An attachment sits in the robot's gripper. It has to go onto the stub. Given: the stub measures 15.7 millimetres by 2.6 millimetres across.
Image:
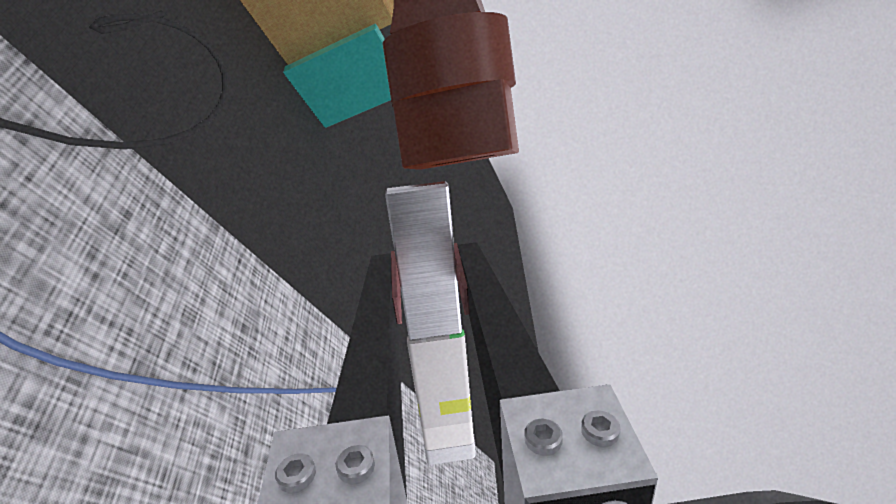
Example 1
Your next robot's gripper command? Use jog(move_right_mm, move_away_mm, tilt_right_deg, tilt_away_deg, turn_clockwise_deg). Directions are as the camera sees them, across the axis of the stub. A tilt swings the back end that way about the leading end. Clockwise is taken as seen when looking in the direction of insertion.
jog(-11.7, -1.3, 3, -27, -18)
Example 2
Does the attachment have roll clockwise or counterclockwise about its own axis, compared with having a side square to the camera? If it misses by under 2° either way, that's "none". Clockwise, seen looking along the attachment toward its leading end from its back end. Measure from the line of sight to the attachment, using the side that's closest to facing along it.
clockwise
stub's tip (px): [416, 185]
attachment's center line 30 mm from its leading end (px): [444, 34]
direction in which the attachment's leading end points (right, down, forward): [0.14, 0.99, 0.09]
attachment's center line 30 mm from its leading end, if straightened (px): [452, 27]
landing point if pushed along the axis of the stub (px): [463, 179]
